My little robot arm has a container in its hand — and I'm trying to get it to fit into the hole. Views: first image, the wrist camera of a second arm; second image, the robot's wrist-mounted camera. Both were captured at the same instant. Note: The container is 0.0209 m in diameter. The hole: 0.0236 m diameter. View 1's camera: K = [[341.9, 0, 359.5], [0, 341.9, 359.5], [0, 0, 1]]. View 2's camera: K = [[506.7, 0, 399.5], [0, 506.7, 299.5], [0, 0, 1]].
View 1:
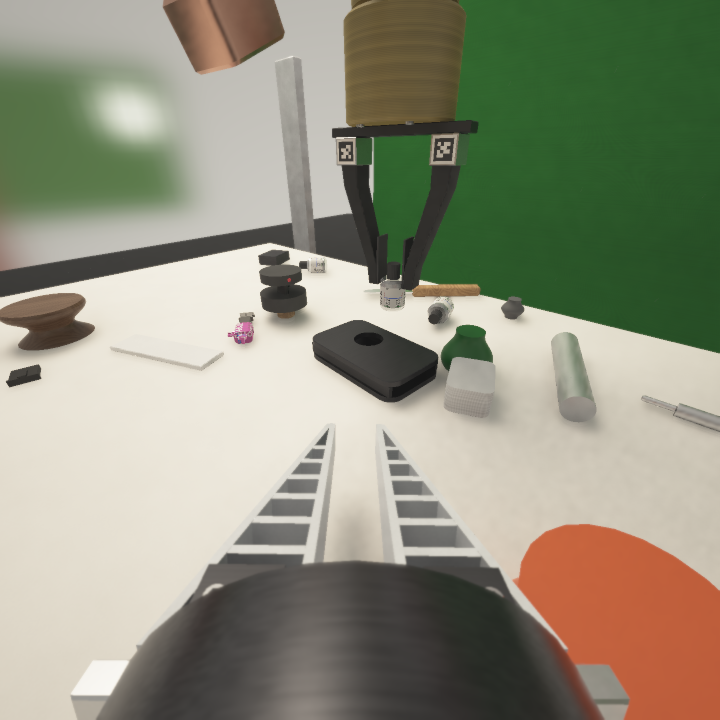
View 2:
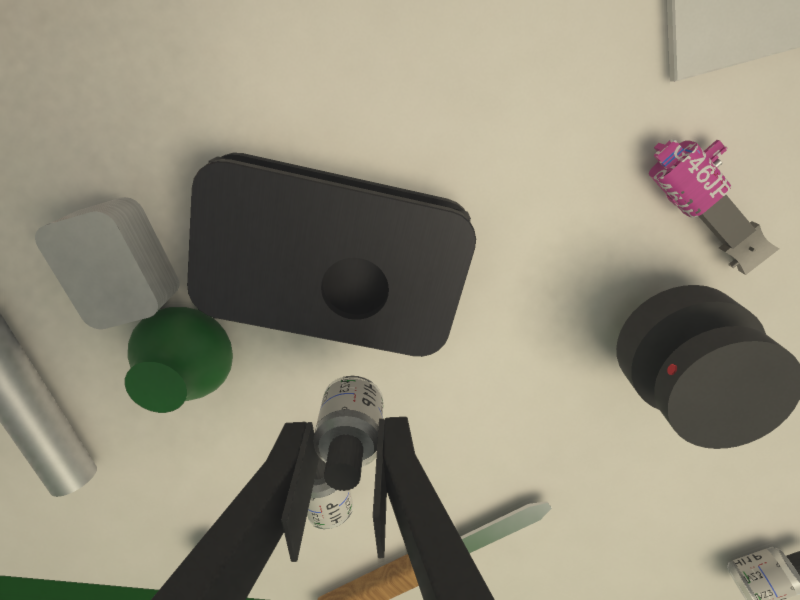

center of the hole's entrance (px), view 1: (368, 338)
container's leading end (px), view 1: (392, 307)
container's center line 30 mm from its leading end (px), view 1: (393, 272)
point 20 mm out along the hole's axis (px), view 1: (368, 315)
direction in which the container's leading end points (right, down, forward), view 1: [0.01, 0.86, 0.51]
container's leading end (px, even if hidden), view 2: (353, 397)
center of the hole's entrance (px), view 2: (355, 289)
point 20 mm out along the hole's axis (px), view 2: (349, 315)
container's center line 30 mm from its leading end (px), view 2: (344, 458)
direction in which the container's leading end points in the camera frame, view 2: [0.01, -0.43, 0.90]
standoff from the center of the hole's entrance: 14.8 mm
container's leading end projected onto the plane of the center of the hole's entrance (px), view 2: (357, 374)
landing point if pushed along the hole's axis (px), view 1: (391, 323)
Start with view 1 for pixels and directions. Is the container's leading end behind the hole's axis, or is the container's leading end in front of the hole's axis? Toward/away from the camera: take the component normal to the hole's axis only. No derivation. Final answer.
behind
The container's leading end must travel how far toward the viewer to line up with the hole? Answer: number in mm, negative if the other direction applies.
29.3
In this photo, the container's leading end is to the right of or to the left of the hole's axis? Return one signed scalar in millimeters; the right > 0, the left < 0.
18.8
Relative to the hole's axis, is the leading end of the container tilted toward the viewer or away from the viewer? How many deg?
0°
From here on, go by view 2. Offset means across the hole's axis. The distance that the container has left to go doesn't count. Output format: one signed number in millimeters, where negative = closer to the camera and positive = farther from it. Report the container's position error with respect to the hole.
34.3
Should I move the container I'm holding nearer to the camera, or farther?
I should move it nearer.
